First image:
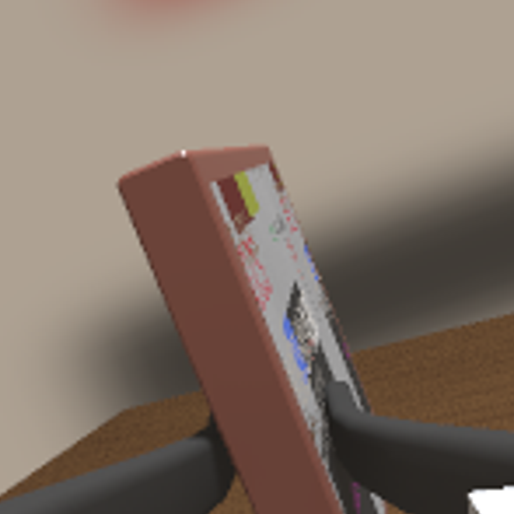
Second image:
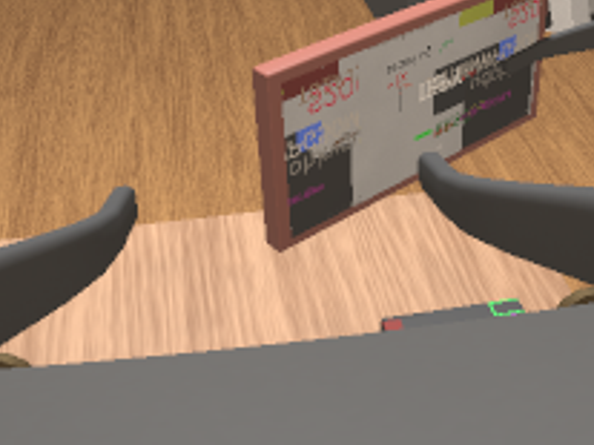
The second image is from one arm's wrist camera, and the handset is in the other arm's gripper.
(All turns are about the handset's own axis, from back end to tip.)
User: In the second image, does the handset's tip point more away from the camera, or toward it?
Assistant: Toward
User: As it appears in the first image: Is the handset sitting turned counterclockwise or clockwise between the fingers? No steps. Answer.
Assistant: Counterclockwise
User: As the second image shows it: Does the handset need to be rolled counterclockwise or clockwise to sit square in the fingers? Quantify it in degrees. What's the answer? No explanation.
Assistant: 16° counterclockwise
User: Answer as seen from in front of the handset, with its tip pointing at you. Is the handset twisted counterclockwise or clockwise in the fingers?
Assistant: Clockwise
